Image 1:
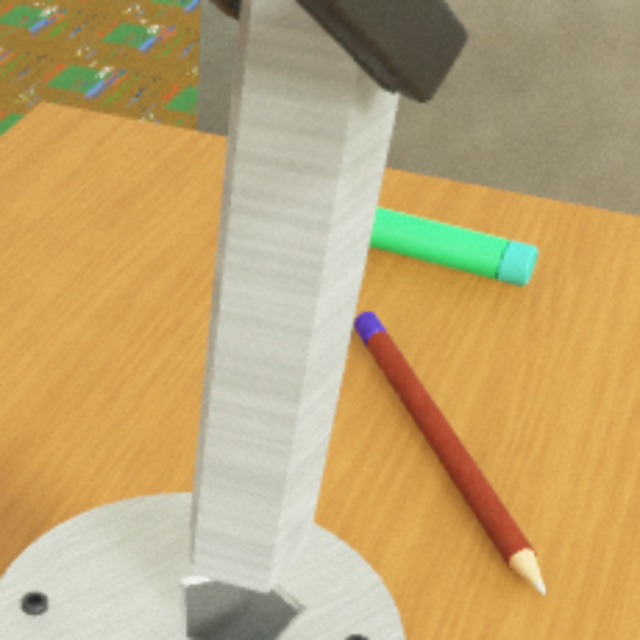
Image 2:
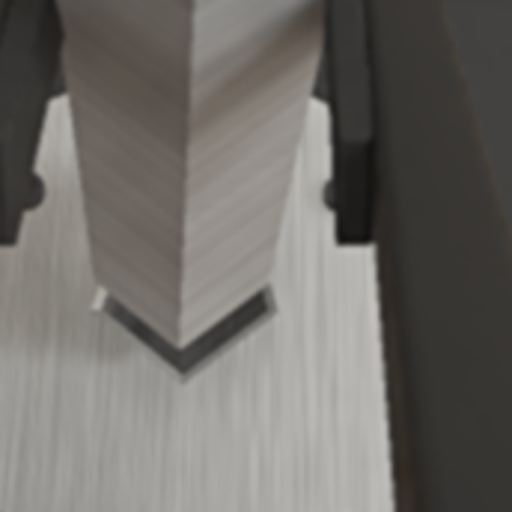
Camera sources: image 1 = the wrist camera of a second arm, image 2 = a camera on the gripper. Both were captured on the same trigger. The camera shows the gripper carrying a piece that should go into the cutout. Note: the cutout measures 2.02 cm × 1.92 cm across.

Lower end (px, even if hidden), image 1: [241, 553]
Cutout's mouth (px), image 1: [236, 607]
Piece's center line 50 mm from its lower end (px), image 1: [282, 277]
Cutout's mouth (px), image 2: [185, 279]
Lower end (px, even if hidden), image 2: [182, 255]
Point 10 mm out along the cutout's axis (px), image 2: [183, 260]
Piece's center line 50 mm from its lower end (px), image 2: [187, 118]
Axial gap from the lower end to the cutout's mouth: 12.3 mm
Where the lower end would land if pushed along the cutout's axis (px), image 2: [185, 278]
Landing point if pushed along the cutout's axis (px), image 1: [237, 607]

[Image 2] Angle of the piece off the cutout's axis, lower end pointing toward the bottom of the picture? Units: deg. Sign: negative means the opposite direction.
+0.8

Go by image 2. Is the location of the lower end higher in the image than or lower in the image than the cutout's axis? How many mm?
Higher, 0.1 mm
